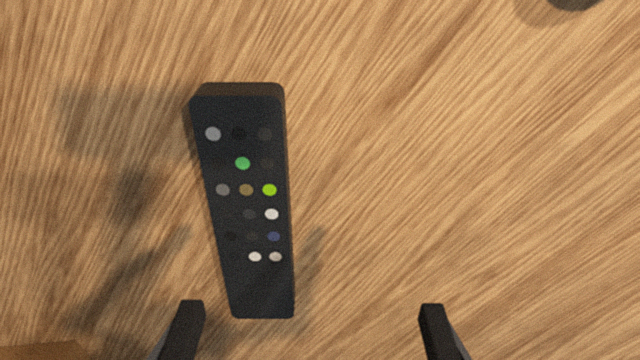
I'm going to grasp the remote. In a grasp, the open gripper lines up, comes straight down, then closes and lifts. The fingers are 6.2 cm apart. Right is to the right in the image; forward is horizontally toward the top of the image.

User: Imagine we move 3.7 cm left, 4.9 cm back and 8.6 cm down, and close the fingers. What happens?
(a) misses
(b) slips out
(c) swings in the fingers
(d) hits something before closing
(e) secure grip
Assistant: a

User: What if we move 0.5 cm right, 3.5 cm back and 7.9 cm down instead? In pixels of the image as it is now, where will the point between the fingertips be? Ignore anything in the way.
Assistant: (324, 223)

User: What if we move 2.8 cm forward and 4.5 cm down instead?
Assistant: (313, 148)

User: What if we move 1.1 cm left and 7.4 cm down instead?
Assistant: (291, 171)
